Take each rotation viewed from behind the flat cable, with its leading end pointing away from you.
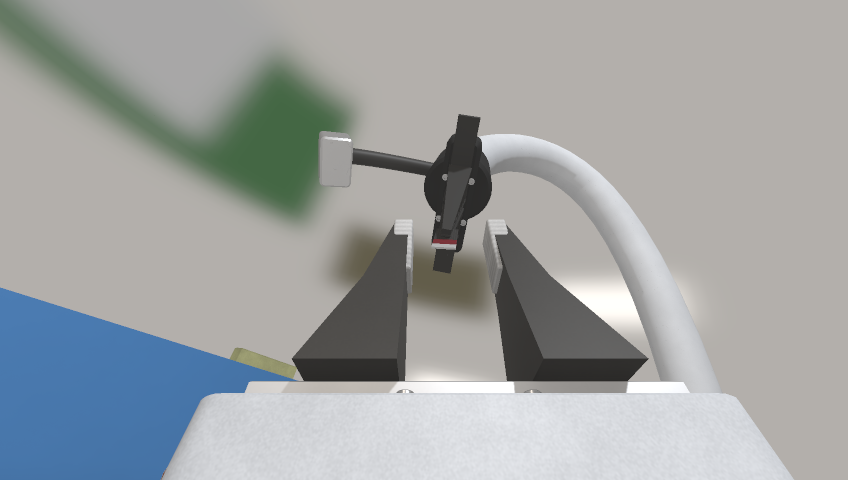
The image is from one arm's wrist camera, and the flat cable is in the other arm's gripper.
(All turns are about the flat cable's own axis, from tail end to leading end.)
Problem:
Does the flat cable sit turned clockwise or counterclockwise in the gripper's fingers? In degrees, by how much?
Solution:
8° clockwise
